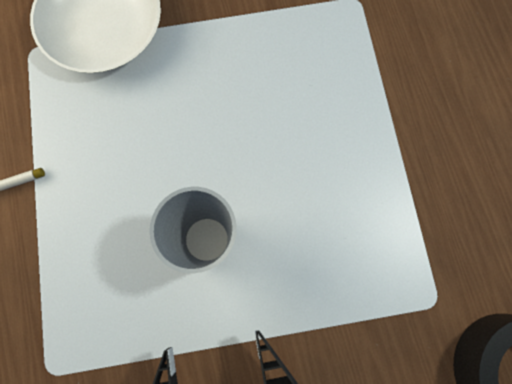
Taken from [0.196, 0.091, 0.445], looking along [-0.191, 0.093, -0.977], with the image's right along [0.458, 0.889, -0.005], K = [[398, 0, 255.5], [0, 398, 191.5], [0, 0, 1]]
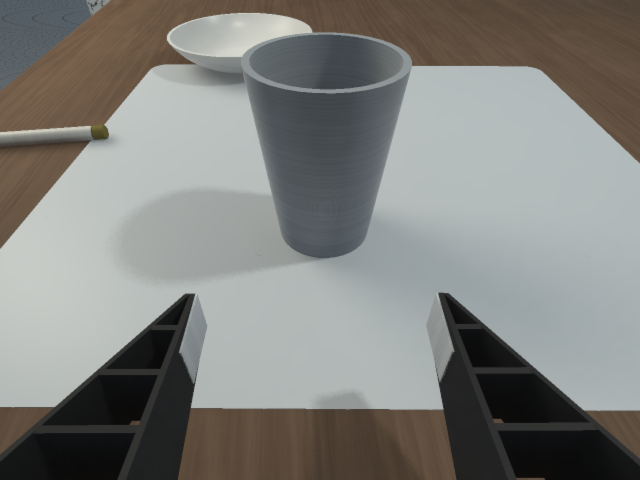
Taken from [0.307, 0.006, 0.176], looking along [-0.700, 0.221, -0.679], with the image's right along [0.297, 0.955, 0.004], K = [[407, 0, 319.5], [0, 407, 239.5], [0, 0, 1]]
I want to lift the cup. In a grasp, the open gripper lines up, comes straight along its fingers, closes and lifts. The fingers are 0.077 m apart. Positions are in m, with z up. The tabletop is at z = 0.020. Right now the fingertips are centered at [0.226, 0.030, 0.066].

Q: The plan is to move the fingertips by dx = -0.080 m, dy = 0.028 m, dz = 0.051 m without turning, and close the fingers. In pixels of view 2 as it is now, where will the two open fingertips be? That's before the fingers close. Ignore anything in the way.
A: [231, 64] and [421, 65]

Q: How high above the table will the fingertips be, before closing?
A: 0.097 m

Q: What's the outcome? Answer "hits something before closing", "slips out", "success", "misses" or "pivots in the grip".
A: success

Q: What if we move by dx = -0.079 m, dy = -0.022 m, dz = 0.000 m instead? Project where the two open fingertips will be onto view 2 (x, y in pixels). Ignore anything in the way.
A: [138, 189] and [305, 189]

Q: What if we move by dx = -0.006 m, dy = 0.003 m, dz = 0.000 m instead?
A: [208, 295] and [429, 294]

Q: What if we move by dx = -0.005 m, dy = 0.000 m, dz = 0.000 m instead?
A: [201, 298] and [423, 297]

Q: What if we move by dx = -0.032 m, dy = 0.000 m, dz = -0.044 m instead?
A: [214, 316] and [379, 316]
